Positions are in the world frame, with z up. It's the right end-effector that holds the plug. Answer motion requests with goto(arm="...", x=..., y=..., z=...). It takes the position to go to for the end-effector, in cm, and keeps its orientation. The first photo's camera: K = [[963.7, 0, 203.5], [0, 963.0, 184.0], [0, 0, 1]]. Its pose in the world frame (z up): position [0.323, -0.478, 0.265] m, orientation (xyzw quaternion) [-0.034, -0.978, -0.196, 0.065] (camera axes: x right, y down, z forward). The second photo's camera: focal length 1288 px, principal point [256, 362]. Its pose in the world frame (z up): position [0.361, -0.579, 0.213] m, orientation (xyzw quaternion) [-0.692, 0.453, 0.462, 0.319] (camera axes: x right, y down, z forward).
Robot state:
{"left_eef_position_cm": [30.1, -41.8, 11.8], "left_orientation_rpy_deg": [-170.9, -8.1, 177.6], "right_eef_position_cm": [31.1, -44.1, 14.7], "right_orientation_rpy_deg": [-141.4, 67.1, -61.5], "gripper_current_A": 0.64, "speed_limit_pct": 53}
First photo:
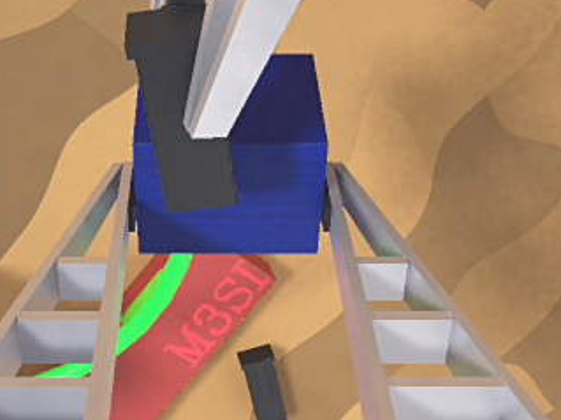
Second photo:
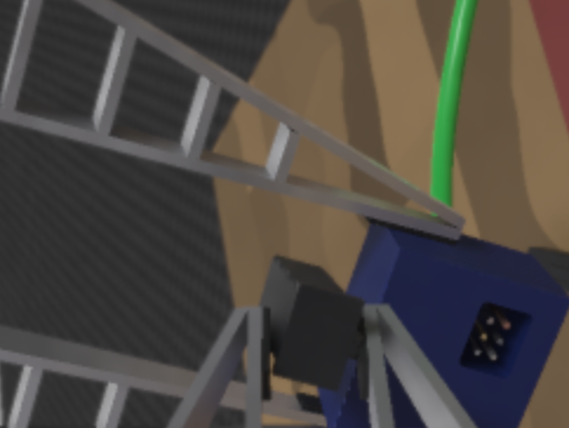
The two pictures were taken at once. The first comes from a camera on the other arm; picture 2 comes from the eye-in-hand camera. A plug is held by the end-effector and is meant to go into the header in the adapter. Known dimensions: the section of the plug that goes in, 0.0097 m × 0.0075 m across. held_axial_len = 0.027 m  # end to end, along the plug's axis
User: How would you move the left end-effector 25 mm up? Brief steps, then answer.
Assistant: Now at [30.1, -41.8, 11.8]
Move by [0.0, 0.0, 2.5]
x: 30.1 + 0.0 = 30.1
y: -41.8 + 0.0 = -41.8
z: 11.8 + 2.5 = 14.3
Final answer: goto(arm="left", x=30.1, y=-41.8, z=14.3)
